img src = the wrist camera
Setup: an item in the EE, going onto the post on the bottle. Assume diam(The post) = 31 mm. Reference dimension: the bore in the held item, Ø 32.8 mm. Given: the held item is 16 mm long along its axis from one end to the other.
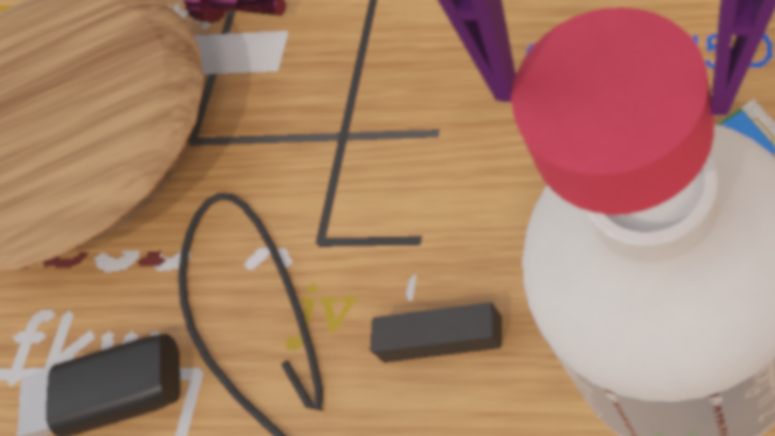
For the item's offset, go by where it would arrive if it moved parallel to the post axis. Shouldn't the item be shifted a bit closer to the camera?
No
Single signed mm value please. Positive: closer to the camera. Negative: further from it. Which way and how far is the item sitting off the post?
7.0
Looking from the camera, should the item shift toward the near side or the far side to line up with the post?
Far side
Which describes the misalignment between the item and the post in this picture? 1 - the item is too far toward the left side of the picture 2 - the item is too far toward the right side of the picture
1
